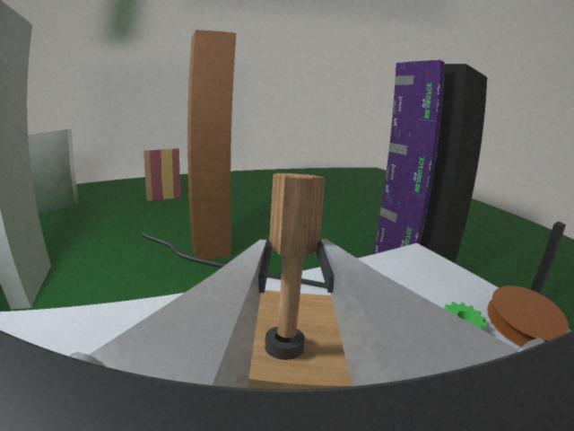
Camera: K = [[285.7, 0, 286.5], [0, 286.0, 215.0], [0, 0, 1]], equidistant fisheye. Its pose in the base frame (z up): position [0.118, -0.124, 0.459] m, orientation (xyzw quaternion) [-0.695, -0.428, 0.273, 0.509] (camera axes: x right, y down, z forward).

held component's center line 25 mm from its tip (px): (291, 279)
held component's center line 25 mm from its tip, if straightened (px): (291, 279)
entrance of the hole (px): (285, 336)
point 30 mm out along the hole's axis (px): (290, 274)

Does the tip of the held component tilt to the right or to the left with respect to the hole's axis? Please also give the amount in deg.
0°
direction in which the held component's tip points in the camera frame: [-0.07, 0.98, 0.20]
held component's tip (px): (286, 332)
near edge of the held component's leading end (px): (286, 337)
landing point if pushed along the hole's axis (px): (286, 338)
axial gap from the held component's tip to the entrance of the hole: 3.1 mm

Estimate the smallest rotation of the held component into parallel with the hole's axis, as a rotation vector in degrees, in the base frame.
[0, 0, 0]

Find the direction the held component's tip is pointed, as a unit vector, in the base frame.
[0.11, -0.08, -0.99]
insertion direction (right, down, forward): [-0.07, 0.98, 0.20]

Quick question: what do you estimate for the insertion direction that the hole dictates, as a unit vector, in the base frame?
[0.11, -0.07, -0.99]
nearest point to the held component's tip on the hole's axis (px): (285, 330)
